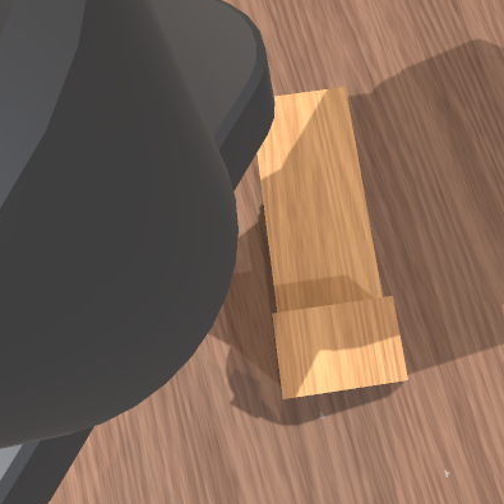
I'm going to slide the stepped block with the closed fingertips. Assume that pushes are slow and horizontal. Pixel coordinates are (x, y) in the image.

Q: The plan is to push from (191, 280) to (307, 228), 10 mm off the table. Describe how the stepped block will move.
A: It slides, and turns clockwise by about 30° (seen from above).
